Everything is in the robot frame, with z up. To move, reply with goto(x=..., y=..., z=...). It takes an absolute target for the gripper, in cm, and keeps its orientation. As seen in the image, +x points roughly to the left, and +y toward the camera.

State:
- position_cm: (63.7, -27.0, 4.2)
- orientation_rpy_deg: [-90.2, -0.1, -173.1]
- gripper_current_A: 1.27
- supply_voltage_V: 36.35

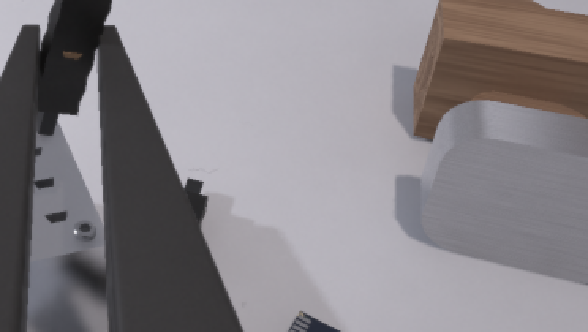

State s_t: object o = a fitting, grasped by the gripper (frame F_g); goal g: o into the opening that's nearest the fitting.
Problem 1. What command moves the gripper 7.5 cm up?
goto(x=63.7, y=-27.0, z=11.7)
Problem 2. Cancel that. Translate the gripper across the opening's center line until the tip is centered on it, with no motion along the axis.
goto(x=63.4, y=-27.1, z=4.2)
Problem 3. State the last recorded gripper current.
1.27 A
